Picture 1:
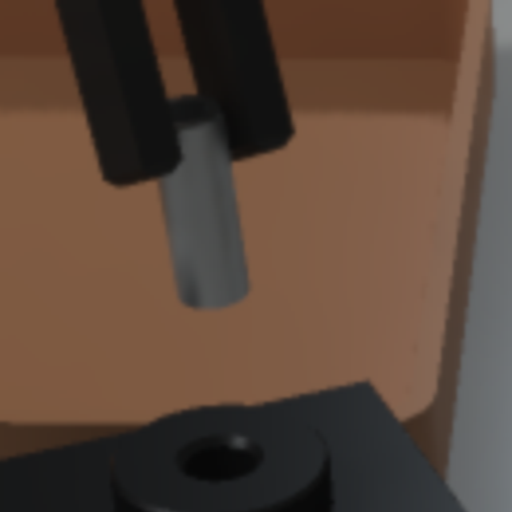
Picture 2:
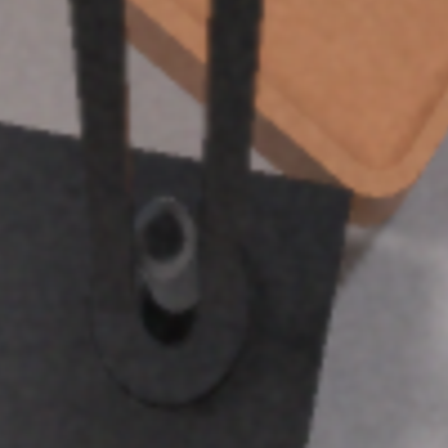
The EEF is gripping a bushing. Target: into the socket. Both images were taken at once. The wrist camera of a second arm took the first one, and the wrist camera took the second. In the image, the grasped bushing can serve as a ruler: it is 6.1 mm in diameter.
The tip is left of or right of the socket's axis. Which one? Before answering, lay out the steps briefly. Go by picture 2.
Tip at (177, 276), socket at (168, 311)
Gap along the axis ≈ 15.0 mm
Pushed straight in, it lands at (180, 303)
Its miss has a component of 12.0 px right
Scale that way ≈ 8.52 px/mm
Offset = 12.0 / 8.52 = 1.4 mm
Answer: Right
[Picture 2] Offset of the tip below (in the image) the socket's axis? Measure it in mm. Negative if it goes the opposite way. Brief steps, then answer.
Tip at (177, 276), socket at (168, 311)
Gap along the axis ≈ 15.0 mm
Pushed straight in, it lands at (180, 303)
Its miss has a component of 8.0 px up in the image
Scale that way ≈ 10.13 px/mm
Offset = 8.0 / 10.13 = 0.8 mm
Answer: -0.8
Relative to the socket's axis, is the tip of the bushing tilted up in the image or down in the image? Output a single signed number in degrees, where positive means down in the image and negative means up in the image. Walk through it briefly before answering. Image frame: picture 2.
Tip at (177, 276)
10 mm back along its center line: (169, 253)
If it were straight, that would be at (175, 254)
The difference has a component of 0.7 px up in the image
At about 12.58 px/mm, that's 0.7 / 12.58 = 0.1 mm
Its rear end leans asin(0.1 / 10) = 1° that way, so its tip points down in the image
Answer: 1
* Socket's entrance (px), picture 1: (219, 458)
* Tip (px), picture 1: (213, 291)
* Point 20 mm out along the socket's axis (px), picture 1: (196, 243)
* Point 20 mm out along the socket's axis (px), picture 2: (162, 275)
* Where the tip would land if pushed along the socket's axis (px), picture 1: (230, 449)
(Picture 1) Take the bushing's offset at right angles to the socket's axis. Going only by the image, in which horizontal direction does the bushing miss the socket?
Rightward
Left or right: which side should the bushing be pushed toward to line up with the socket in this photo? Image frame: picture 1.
left
